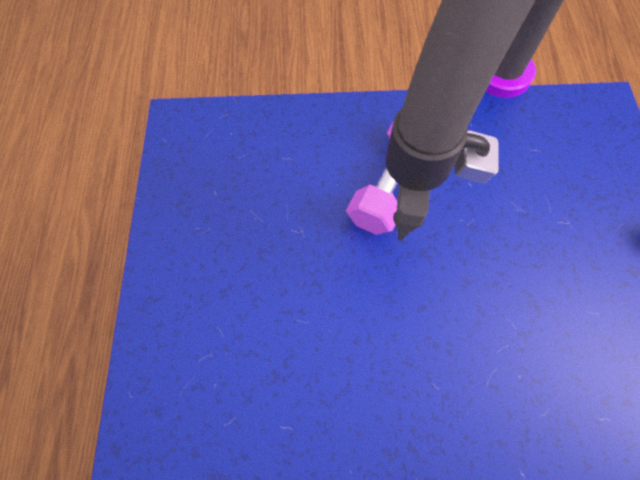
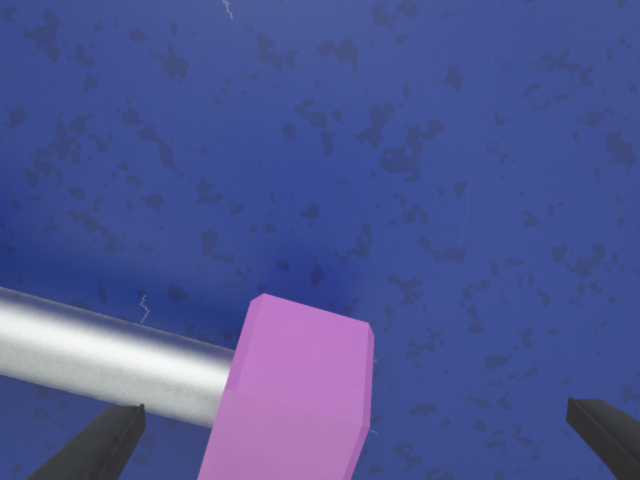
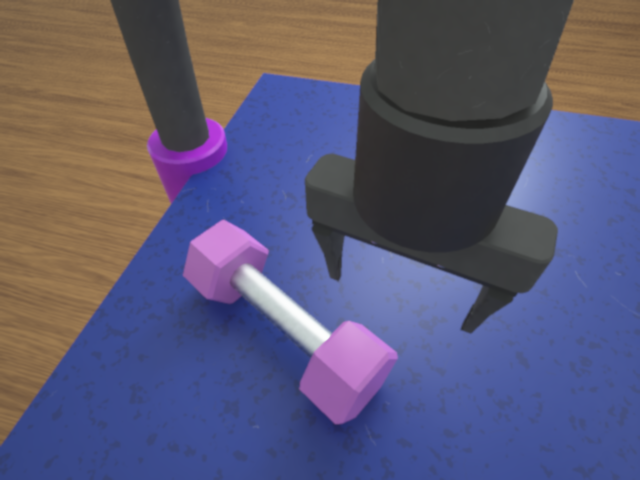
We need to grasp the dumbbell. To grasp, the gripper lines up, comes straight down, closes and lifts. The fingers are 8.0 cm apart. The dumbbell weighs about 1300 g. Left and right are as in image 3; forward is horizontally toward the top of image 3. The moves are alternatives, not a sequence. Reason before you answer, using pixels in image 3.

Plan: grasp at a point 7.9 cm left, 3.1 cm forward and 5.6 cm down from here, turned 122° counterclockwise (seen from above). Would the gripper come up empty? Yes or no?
Open fingertips: (281, 264) and (285, 353)
Their height above the table: 3.0 cm
Way in: clear.
The fingers overlap it by 1.1 cm from their tips.
They meet a corner or a slope.
That's too steep for friction to hold.
Answer: Yes

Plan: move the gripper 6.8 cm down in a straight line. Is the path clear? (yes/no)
Path of the gripper's tip: (397, 302) to (385, 347)
Height above the table: 8.6 cm to 1.9 cm
Nothing is in the way.
Answer: yes
